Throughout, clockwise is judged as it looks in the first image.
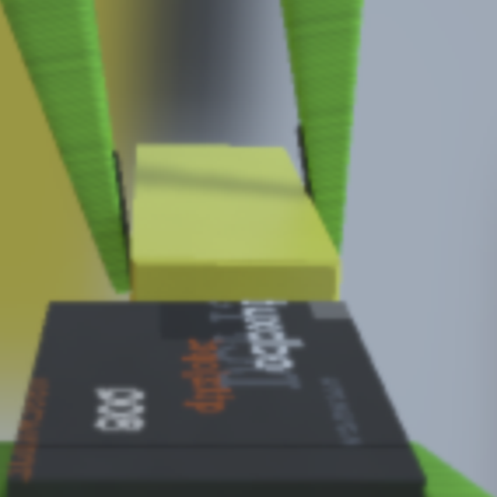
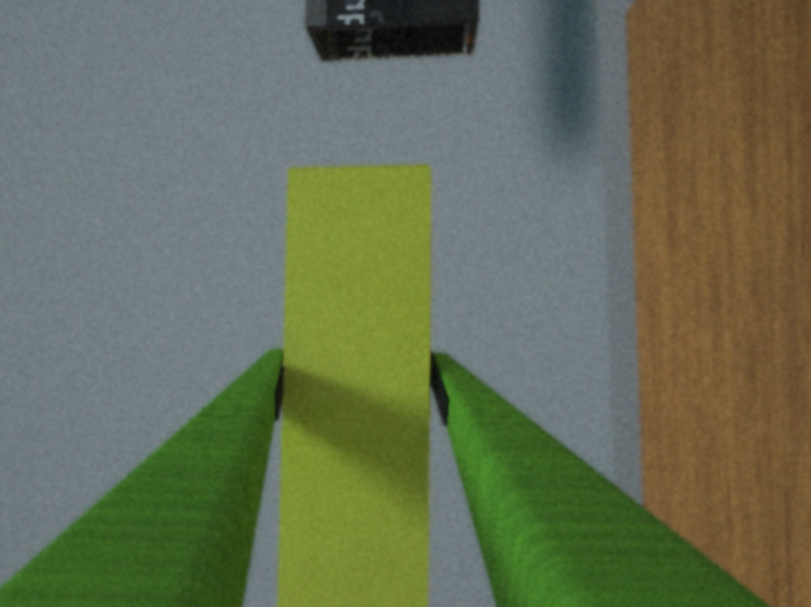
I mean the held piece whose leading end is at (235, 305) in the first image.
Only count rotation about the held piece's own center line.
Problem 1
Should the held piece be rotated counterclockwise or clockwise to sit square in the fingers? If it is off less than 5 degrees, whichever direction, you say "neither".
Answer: counterclockwise
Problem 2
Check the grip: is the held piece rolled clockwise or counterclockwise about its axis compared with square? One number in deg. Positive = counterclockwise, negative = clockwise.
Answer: -9
